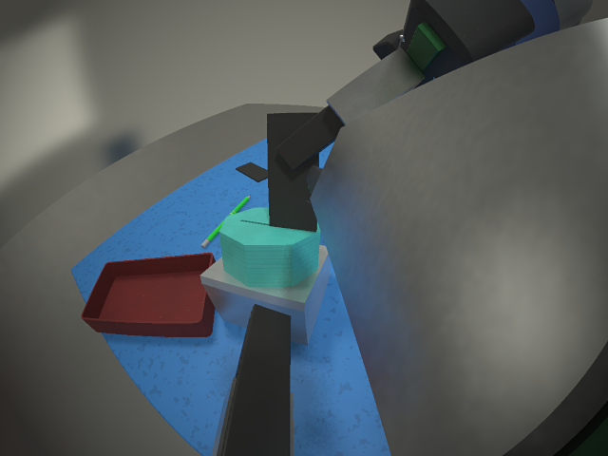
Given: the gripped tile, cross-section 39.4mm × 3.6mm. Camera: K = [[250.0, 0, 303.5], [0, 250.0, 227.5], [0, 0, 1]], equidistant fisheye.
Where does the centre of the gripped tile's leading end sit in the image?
(292, 228)
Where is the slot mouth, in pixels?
(261, 223)
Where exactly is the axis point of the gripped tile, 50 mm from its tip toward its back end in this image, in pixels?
(292, 166)
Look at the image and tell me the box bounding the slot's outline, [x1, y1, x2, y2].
[239, 219, 283, 227]
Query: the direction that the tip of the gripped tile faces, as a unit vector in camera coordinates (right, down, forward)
[-0.01, 0.92, 0.38]
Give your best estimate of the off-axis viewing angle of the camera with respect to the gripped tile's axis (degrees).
67°
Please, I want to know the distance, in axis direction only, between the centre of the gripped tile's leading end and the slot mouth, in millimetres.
1 mm
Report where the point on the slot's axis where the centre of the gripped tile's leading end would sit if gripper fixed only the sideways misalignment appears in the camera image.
(261, 222)
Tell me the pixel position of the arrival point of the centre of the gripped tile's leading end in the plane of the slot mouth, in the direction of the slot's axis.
(292, 229)
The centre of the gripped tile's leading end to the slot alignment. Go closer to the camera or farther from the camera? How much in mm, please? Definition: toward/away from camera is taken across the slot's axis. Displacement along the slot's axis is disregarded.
Can't tell exactly from this view: probably between 9 mm farther and 19 mm farther. A closer look or another angle would help.
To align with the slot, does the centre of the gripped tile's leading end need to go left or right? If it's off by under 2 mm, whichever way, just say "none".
Left
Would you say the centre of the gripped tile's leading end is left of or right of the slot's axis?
Right
